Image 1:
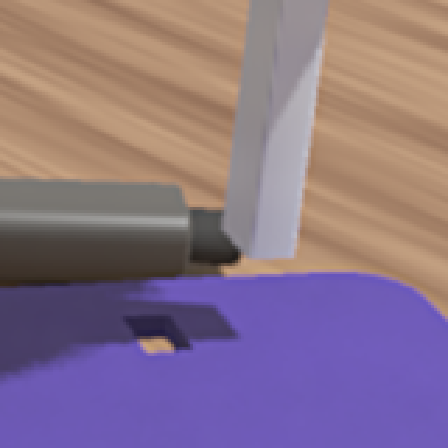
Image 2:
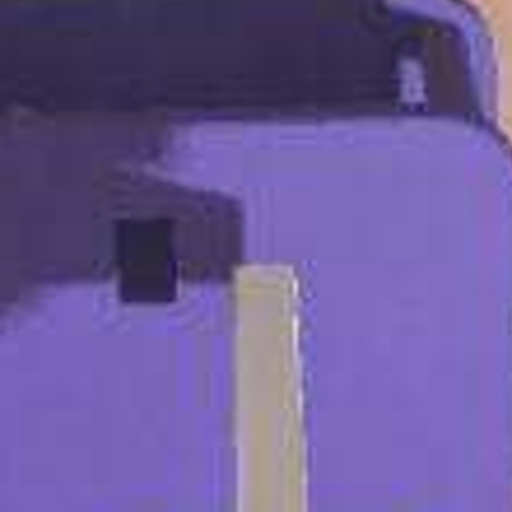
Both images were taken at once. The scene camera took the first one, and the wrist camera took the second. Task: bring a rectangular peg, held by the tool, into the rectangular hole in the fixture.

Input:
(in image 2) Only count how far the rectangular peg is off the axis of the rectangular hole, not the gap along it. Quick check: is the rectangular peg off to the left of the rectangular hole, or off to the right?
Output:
It's off to the right.
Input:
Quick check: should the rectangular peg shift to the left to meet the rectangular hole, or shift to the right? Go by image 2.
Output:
It should shift to the left.
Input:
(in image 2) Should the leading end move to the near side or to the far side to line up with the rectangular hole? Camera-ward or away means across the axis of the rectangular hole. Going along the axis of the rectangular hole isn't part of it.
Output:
far side
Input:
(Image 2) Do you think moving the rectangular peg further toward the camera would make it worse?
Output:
Yes
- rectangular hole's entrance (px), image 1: [157, 333]
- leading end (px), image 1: [257, 241]
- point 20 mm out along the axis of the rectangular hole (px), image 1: [176, 163]
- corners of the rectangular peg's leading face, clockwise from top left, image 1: [220, 227], [265, 224], [294, 257], [248, 259]
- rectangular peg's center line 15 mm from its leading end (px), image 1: [274, 112]
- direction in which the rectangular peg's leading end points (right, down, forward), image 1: [-0.04, 0.89, 0.45]
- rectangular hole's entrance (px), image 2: [145, 261]
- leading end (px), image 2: [264, 309]
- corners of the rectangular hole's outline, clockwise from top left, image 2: [112, 218], [174, 216], [178, 303], [117, 305]
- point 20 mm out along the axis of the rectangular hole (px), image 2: [141, 378]
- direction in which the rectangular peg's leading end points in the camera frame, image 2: [0.00, -0.46, 0.89]
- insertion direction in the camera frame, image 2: [0.00, -0.46, 0.89]
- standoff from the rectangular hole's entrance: 10.1 mm
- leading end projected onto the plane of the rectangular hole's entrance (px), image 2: [262, 252]
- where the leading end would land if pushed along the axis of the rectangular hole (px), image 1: [246, 325]
